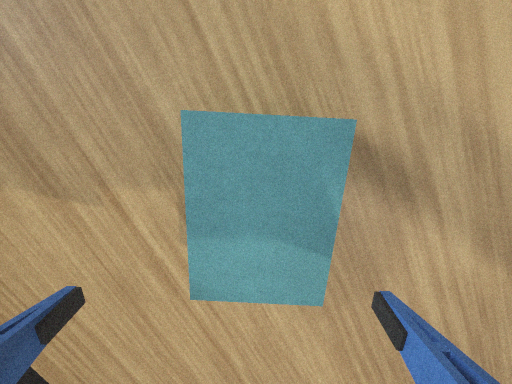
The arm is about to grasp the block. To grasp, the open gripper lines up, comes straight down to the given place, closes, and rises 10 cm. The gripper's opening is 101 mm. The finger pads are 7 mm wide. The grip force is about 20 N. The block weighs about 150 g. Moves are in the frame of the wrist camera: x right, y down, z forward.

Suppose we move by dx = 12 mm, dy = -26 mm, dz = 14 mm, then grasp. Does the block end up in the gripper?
Yes.

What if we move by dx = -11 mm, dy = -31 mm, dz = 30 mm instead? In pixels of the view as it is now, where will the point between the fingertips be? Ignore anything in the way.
(212, 203)
